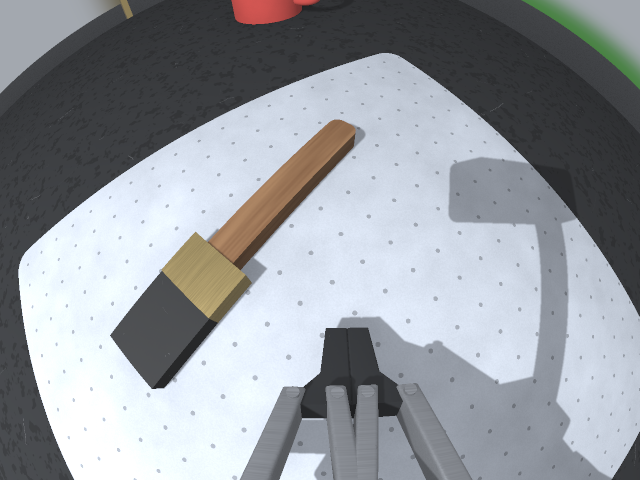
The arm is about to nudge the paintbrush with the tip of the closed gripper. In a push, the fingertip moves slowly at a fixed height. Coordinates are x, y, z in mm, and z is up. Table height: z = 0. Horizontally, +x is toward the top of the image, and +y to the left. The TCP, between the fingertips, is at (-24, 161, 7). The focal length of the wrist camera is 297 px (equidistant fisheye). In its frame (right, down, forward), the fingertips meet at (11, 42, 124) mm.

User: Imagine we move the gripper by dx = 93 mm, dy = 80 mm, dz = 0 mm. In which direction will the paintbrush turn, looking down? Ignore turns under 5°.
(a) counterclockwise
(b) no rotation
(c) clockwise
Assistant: a

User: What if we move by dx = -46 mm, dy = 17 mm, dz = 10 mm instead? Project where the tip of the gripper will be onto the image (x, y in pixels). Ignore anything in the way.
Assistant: (305, 445)
